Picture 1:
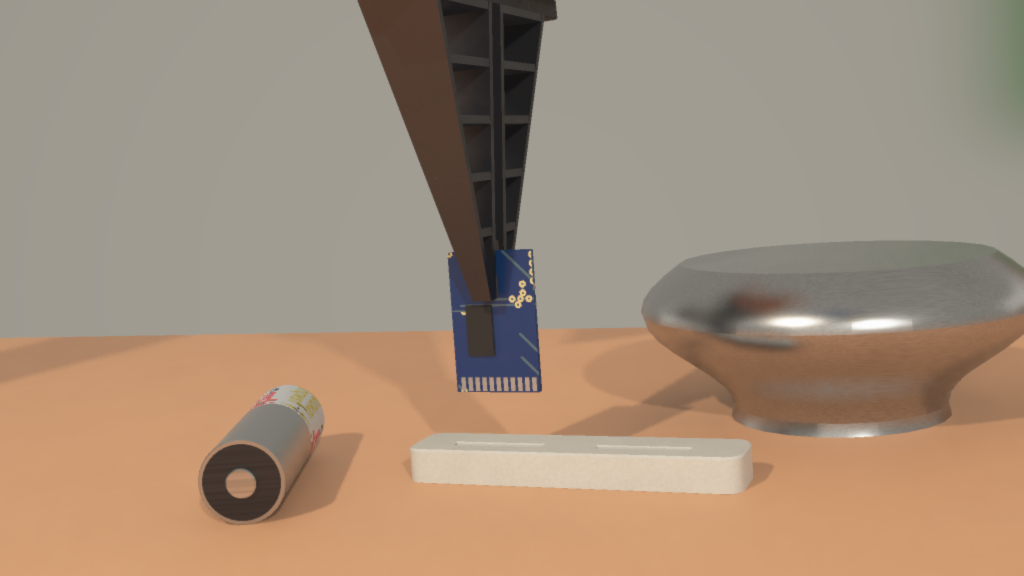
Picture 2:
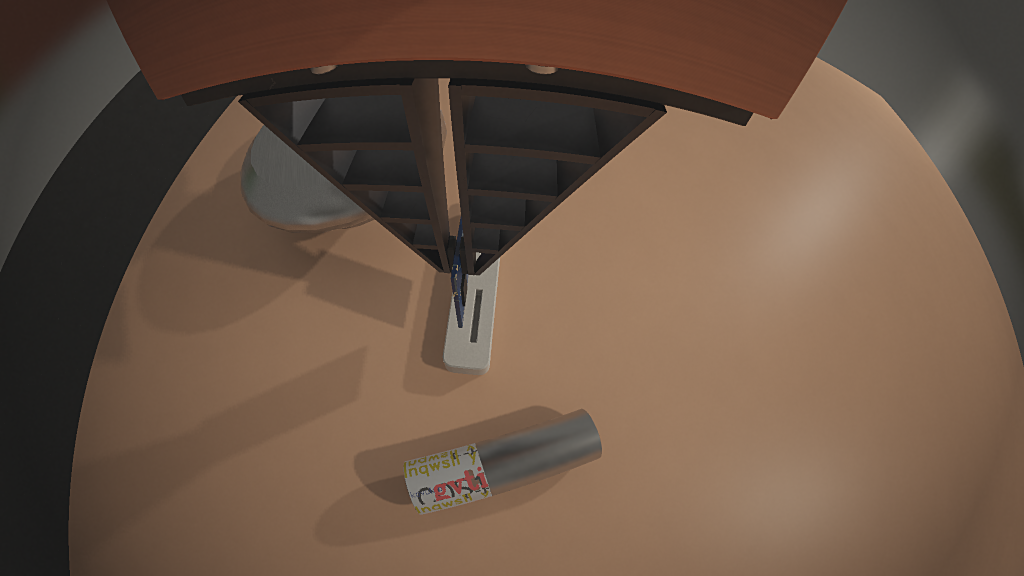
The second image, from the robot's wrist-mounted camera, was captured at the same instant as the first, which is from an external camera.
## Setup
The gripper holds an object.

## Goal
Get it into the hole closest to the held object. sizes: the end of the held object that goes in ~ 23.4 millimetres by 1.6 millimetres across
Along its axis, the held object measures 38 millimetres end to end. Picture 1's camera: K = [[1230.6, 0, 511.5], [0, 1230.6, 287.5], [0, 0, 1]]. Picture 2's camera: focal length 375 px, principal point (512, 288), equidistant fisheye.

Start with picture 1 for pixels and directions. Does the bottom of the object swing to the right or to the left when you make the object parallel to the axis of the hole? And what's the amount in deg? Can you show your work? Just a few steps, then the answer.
Bottom at (499, 391)
20 mm back along its center line: (494, 317)
If it were straight, that would be at (494, 317)
The difference has a component of 0.0 px to the right
At about 3.81 px/mm, that's 0.0 / 3.81 = 0.0 mm
Its top leans asin(0.0 / 20) = 0° that way
Answer: 0°
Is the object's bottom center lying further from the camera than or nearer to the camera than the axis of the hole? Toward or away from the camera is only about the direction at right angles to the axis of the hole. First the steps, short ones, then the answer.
Picture 1: bottom at (499, 391), hole at (497, 444)
Picture 2: bottom at (463, 300), hole at (476, 314)
Let g be the gap along the axis, d the offset away from picture 1's camera, and s the offset to the right in picture 1
s ≈ 1.5 mm
In picture 1 it looks 13.7 mm out along the axis: 0.97 g + 0.23 d = 13.7
In picture 2 it looks -4.5 mm across the axis (right is positive): -0.97 d - 0.24 s = -4.5
Solving: g = 13.1 mm, d = 4.3 mm
Answer: further
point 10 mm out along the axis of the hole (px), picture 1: (494, 406)
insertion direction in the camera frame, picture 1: [0.07, 0.99, 0.11]
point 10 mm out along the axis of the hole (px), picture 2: (475, 304)
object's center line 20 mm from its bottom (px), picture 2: (461, 274)
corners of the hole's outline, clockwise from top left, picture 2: (476, 289), (482, 289), (476, 342), (469, 341)
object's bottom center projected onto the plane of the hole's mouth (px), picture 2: (465, 314)
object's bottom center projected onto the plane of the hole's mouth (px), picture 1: (502, 440)
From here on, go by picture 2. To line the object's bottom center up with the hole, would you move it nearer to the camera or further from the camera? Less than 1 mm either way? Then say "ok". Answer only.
ok
